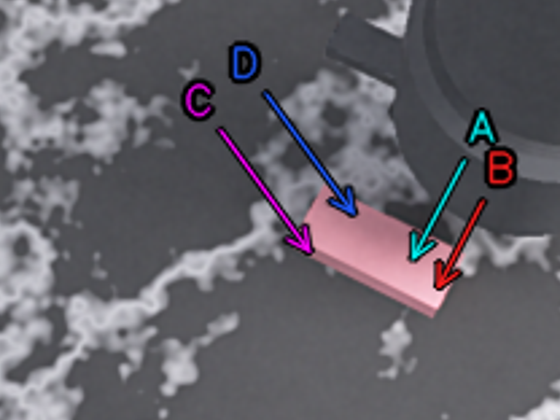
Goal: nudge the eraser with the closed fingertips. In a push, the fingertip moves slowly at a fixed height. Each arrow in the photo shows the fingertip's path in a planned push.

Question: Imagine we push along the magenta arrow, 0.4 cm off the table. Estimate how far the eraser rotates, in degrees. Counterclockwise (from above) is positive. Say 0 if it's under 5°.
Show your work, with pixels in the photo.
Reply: The push goes from (220, 130) to (308, 250).
In the photo, it goes mostly down.
The center of mass is at (378, 251).
The push's line passes left of the center of mass.
Pushing down, left of the center of mass, turns it counterclockwise.
Answer: 10
